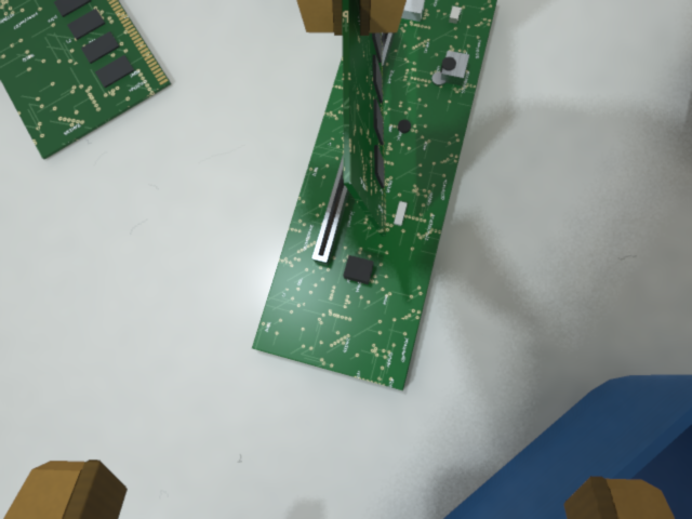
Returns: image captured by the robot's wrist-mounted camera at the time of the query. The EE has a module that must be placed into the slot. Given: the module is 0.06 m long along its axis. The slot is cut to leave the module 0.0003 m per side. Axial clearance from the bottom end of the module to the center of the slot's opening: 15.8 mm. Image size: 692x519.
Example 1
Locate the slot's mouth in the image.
[356, 133]

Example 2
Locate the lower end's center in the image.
[380, 98]

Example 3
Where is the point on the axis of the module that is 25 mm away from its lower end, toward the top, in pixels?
[369, 60]

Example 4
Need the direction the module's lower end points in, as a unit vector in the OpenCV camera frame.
[0.19, 0.15, 0.97]

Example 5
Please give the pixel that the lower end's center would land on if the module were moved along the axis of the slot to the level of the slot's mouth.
[380, 121]

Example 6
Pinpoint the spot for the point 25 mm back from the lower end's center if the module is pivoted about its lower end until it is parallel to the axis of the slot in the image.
[380, 53]

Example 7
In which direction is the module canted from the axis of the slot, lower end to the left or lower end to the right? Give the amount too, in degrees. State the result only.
8° right

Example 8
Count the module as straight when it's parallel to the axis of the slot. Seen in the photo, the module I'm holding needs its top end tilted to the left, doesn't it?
No

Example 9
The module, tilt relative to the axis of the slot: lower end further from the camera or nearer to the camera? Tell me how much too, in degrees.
4° further

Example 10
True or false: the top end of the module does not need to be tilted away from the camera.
False

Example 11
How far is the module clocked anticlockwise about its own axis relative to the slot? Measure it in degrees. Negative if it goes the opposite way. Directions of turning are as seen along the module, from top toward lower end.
15

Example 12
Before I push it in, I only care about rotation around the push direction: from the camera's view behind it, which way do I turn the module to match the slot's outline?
Clockwise

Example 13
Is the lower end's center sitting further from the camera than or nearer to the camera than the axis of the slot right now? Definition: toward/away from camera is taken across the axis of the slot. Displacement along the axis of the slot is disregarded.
further

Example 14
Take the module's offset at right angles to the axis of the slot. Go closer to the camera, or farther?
Closer.
